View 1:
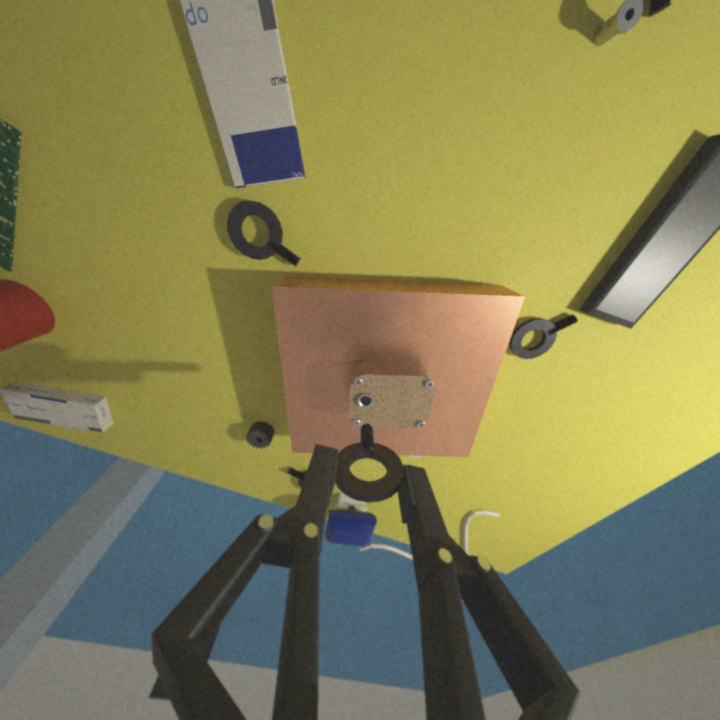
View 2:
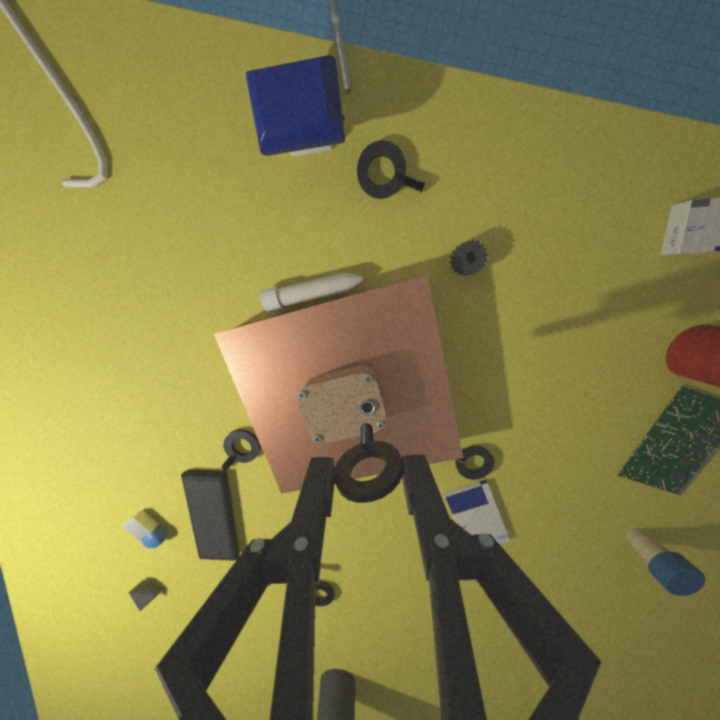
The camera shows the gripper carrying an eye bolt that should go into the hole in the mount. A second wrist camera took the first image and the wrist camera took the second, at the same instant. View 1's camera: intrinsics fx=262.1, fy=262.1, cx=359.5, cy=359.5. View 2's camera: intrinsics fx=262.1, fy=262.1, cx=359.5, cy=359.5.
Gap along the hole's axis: 27.1 mm
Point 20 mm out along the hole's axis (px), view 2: (366,421)
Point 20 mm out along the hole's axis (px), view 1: (366,420)
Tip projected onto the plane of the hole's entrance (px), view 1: (365,401)
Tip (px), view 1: (366,428)

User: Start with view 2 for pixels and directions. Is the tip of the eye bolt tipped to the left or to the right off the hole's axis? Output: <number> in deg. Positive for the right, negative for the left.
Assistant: -3

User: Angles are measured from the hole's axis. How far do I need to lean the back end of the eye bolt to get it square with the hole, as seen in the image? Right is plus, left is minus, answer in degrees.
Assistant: -3°
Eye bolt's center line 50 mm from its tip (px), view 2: (369,496)
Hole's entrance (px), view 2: (367,408)
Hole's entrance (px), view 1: (365,401)
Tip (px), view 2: (366,427)
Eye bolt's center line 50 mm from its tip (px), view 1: (369,497)
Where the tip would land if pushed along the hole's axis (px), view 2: (367,408)

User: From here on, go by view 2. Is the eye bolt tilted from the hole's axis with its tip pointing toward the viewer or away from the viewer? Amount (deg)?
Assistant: Toward, 7°
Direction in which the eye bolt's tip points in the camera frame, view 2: [0.00, -0.38, 0.93]

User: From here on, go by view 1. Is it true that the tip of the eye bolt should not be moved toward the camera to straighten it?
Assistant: No

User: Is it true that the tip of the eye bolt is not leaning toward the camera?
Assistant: Yes
